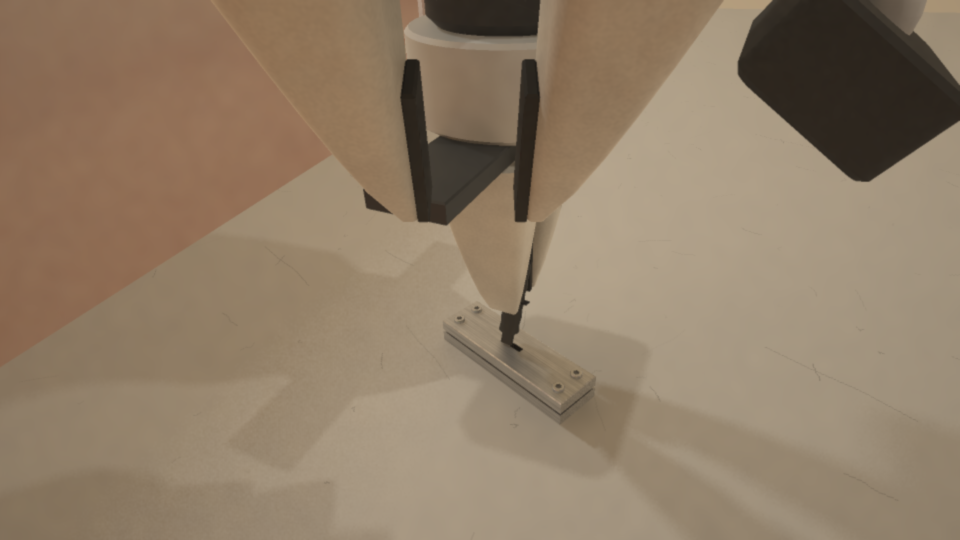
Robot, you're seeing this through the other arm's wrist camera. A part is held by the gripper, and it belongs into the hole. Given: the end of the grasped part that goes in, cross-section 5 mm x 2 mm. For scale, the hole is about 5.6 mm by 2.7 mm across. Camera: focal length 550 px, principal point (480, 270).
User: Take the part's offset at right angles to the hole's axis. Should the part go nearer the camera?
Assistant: Yes
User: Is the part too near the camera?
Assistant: No
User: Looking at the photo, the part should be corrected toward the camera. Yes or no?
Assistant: Yes
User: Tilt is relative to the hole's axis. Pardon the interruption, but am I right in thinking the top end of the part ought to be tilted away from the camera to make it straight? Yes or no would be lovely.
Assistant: No
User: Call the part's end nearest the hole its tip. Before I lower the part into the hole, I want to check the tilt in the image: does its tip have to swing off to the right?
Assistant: Yes
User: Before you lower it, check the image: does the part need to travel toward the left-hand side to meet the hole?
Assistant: No
